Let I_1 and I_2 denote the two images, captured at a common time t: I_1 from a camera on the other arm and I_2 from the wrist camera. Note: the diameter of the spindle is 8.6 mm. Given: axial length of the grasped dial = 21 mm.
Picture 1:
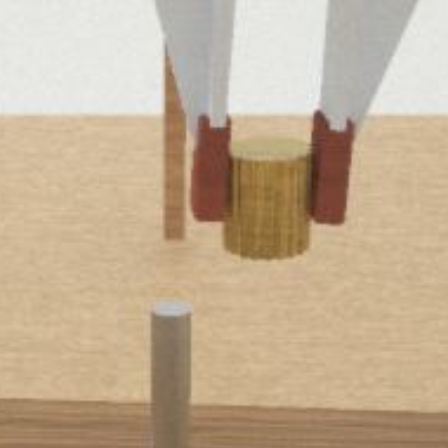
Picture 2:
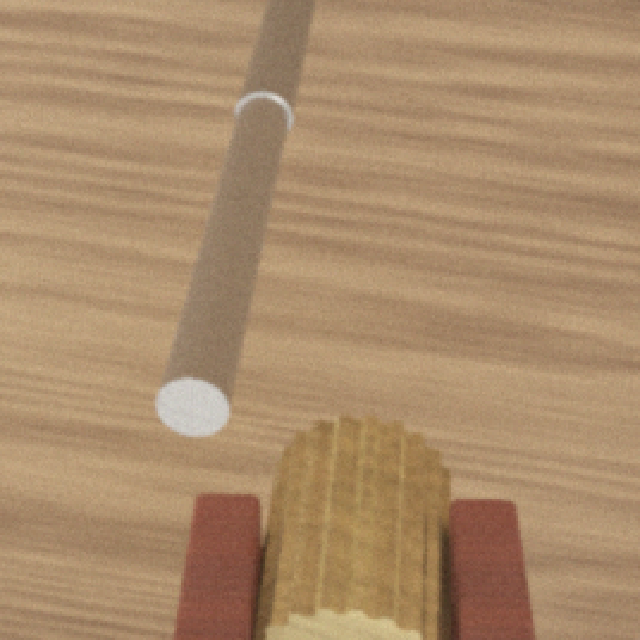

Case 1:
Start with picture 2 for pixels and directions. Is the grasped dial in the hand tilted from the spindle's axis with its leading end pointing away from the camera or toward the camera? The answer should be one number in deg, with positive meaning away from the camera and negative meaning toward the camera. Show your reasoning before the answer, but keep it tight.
Leading end at [363, 479]
10 mm back along its center line: [356, 564]
If it were straight, that would be at [357, 562]
The difference has a component of 2.8 px away from the camera
At about 7.55 px/mm, that's 2.8 / 7.55 = 0.4 mm
Its rear end leans asin(0.4 / 10) = 2° that way, so its leading end points toward the camera
=> -2
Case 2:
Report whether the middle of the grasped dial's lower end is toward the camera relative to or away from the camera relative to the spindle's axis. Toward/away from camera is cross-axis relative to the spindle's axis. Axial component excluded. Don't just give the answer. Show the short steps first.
Picture 2: leading end at [363, 479], spindle at [192, 407]
Picture 1: leading end at [266, 245], spindle at [171, 308]
Let g be the gap along the axis, d the offset away from picture 2's camera, and s the offset to the right in picture 2
s ≈ 19.7 mm
In picture 2 it looks 2.8 mm out along the axis: 0.71 g + 0.7 d - 0.06 s = 2.8
In picture 1 it looks 13.6 mm out along the axis: 0.93 g - 0.36 d - 0.03 s = 13.6
Solving: g = 12.5 mm, d = -7.0 mm
=> Toward
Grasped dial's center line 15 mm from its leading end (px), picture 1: [267, 177]
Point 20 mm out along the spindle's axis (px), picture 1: [171, 219]
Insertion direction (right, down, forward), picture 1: [0.03, 0.93, 0.37]
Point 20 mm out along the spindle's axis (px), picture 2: [156, 554]
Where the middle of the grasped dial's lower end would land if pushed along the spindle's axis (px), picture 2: [368, 391]
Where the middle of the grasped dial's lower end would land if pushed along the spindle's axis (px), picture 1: [264, 300]
